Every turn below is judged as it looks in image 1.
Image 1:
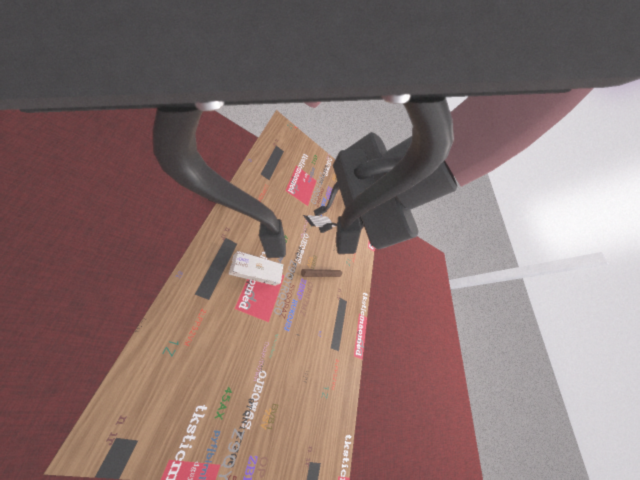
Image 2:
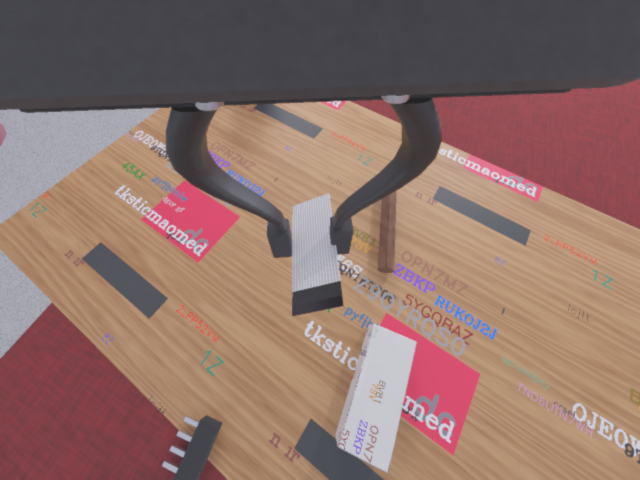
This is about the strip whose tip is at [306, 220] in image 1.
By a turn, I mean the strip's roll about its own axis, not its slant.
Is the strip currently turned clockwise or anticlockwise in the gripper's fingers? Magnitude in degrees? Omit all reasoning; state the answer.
anticlockwise, 23.5°

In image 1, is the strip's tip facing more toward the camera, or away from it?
toward
